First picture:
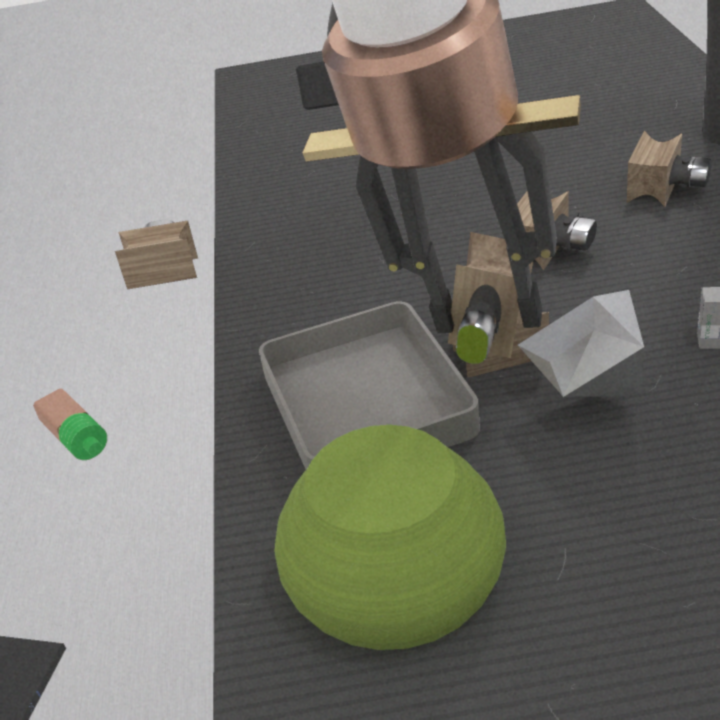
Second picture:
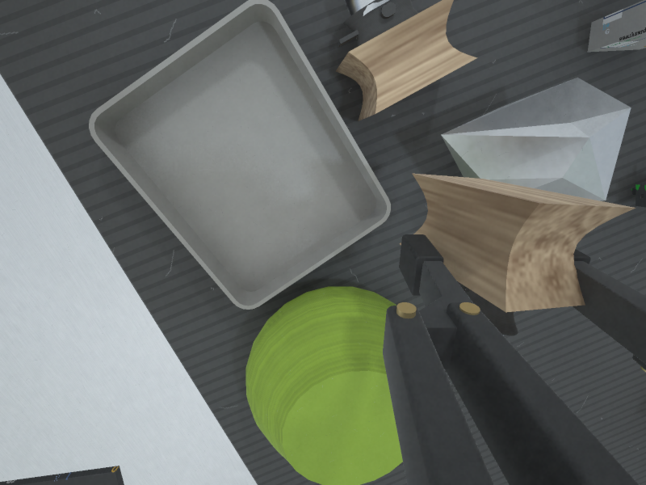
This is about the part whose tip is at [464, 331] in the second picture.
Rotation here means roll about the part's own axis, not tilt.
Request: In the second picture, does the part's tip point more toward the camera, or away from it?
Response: Away
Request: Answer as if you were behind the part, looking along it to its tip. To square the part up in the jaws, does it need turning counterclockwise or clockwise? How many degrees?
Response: Clockwise, 17°
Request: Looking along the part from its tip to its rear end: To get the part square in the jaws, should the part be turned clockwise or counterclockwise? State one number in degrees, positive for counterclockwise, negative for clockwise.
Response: 17
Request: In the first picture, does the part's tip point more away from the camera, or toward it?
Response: Toward
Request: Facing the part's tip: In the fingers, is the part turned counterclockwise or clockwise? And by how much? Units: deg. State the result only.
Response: Clockwise, 17°
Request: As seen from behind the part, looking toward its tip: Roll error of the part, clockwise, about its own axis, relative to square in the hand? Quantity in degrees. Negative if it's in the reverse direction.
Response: -17
